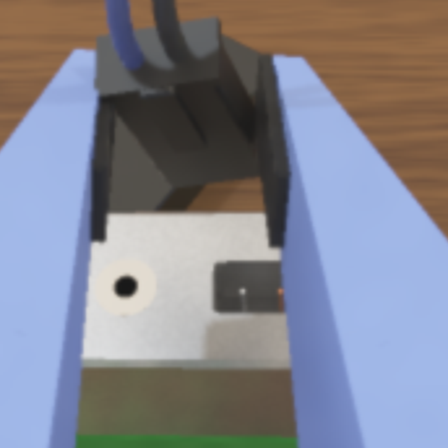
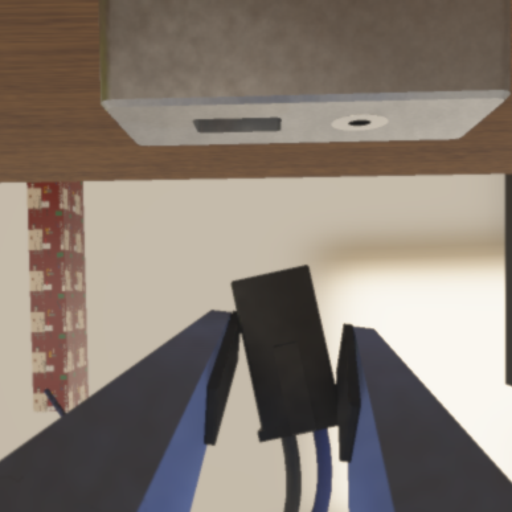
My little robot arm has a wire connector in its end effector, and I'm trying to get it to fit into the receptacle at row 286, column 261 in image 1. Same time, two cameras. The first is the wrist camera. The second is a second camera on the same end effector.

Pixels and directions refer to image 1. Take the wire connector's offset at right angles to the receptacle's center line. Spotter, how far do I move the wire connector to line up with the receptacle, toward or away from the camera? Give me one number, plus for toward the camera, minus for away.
+6.9 mm
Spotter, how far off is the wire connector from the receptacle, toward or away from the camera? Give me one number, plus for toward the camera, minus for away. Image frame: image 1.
-6.9 mm
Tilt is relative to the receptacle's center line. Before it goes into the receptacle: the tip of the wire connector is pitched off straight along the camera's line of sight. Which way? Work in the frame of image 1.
Away from the lens
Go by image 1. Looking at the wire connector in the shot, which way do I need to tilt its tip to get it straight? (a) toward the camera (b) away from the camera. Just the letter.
a
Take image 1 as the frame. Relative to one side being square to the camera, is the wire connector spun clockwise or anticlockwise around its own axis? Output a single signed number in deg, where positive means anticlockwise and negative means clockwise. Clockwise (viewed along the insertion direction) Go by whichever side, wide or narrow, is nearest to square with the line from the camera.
-27
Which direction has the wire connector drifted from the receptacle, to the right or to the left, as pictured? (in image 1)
It has drifted to the left.
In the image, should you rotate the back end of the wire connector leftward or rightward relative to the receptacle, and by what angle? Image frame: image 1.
Rightward, 12°
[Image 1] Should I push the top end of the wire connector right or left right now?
Right
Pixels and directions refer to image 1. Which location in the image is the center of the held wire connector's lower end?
(217, 156)
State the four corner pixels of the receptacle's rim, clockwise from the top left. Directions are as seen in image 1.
(213, 261), (309, 260), (311, 313), (211, 313)
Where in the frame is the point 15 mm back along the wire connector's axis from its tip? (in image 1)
(188, 109)
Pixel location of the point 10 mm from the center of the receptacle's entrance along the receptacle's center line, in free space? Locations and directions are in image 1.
(258, 254)
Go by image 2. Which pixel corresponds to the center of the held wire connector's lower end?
(270, 276)
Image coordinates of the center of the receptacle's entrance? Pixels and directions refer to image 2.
(238, 125)
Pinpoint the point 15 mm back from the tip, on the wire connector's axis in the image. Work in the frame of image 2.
(286, 352)
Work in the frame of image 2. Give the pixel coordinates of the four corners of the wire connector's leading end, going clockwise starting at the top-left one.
(229, 281), (308, 263), (307, 271), (234, 288)
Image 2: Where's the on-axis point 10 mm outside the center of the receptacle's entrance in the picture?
(238, 181)
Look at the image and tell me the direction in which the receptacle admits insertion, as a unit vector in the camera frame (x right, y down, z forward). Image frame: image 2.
[-0.01, -1.00, -0.04]
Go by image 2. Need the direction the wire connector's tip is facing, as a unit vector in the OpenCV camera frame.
[-0.21, -0.97, 0.11]
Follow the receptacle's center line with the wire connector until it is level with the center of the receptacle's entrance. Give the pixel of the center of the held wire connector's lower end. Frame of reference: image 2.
(268, 134)
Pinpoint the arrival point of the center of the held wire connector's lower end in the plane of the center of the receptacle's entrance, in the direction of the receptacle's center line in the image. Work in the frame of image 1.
(228, 250)
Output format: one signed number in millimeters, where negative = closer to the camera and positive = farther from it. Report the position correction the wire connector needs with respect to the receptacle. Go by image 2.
-6.2
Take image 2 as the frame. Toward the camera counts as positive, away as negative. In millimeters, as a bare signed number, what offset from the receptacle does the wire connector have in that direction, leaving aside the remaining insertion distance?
-6.2
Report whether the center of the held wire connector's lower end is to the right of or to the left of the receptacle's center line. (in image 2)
right
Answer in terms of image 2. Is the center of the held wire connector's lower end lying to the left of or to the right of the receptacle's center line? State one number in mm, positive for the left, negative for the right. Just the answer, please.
-5.5
